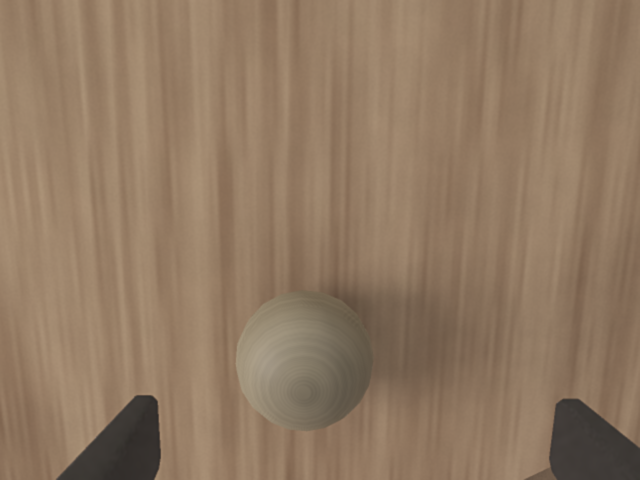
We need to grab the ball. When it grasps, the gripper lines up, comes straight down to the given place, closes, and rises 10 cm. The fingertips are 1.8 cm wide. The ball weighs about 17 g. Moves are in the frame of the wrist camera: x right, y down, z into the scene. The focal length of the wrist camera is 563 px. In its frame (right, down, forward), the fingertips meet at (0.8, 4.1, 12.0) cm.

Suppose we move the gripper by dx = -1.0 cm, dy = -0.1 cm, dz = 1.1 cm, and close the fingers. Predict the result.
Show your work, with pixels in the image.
Open fingertips: (131, 409) and (492, 412)
Their height above the table: 4.5 cm
Way in: clear.
Between the pads: nothing. They close 0.7 cm short of it.
Answer: The fingers miss it, and close on air.
